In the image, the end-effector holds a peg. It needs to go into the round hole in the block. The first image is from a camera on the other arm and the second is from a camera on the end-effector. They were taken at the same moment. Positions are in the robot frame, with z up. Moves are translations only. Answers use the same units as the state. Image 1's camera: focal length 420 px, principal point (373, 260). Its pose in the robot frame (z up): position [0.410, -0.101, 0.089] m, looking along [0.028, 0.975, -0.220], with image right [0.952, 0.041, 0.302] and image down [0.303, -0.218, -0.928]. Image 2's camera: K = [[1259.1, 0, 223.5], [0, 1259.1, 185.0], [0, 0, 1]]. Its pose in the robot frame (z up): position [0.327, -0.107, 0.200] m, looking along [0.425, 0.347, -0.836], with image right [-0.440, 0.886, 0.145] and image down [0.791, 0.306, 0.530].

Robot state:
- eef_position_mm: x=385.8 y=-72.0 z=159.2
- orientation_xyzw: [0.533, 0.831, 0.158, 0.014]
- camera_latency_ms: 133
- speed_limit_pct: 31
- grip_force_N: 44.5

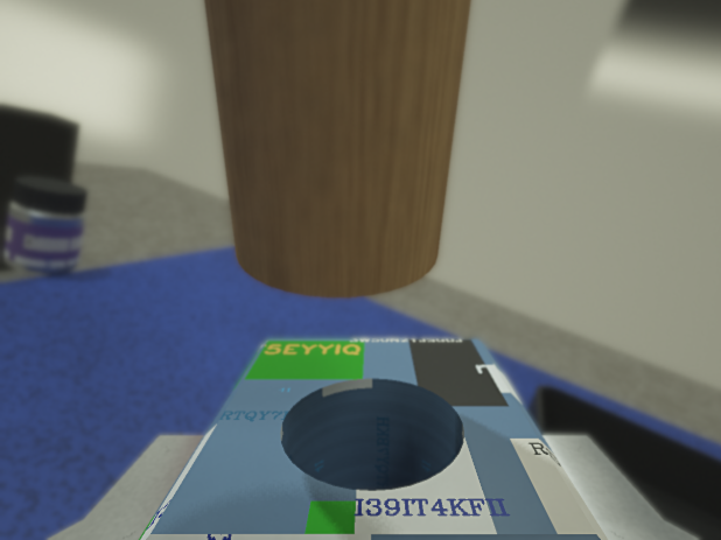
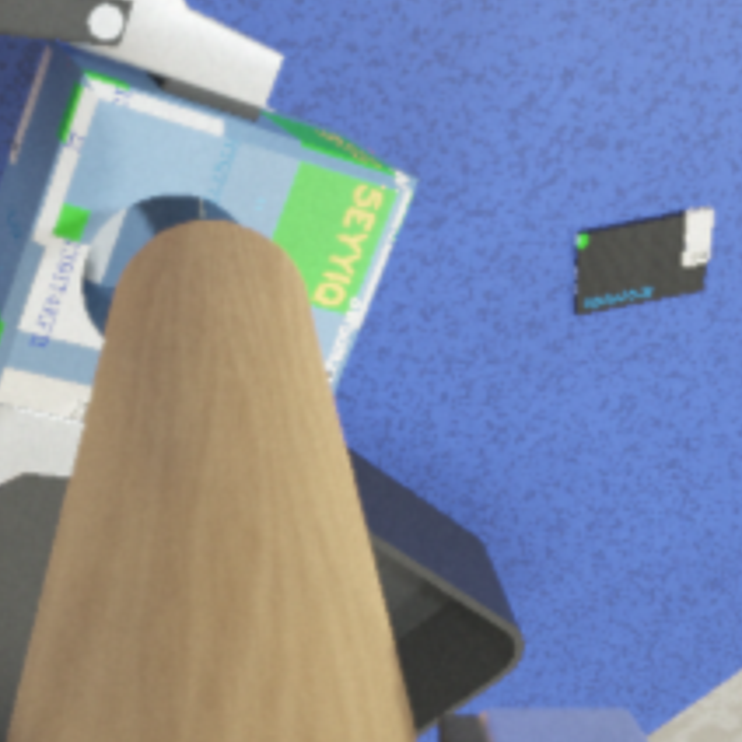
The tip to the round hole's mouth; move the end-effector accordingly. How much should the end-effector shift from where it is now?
x=11.9 y=2.8 z=-24.2
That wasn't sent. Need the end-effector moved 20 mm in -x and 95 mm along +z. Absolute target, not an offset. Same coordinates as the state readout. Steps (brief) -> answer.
Now at x=385.8 y=-72.0 z=159.2
Move by x=-20.0 y=0.0 z=95.0
x: 385.8 - 20.0 = 365.8
y: -72.0 + 0.0 = -72.0
z: 159.2 + 95.0 = 254.2
Final answer: x=365.8 y=-72.0 z=254.2
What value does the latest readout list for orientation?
[0.533, 0.831, 0.158, 0.014]
